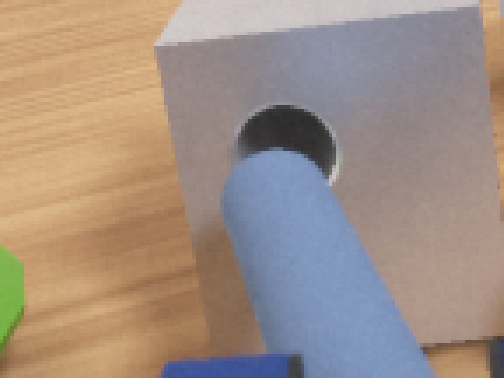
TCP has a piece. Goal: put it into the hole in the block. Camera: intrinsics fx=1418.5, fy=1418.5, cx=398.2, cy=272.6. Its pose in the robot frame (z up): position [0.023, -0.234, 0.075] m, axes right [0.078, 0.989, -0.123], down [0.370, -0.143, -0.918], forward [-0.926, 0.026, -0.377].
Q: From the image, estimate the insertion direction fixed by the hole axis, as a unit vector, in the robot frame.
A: [-1.00, 0.07, 0.00]

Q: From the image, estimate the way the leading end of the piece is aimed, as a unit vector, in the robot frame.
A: [-0.99, -0.14, 0.03]

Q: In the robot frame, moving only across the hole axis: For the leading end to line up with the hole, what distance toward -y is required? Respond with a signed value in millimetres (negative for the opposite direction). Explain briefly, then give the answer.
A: Move to the right ≈ 0.0 mm, along [0.06, 0.94, -0.34]
Move further from the camera ≈ 0.0 mm, along [-0.02, -0.34, -0.94]
y: 0.0 × 0.94 + 0.0 × -0.34 = 0.0 mm
=> 0.0

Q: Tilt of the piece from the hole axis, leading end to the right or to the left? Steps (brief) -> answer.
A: Leading end at [275, 201]
30 mm back along its center line: [328, 320]
If it were straight, that would be at [250, 323]
The difference has a component of 75.6 px to the right
At about 12.25 px/mm, that's 75.6 / 12.25 = 6.2 mm
Its back end leans asin(6.2 / 30) = 12° that way, so its leading end points to the left
=> Left
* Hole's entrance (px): [285, 155]
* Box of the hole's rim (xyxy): [234, 106, 335, 203]
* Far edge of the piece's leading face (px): [265, 252]
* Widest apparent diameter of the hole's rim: 102 px
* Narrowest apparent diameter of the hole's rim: 96 px
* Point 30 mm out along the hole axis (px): [264, 254]
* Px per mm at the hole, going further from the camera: 8.6
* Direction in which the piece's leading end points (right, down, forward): [-0.22, -0.37, 0.90]
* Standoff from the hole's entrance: 15.3 mm
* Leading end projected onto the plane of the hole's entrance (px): [285, 155]
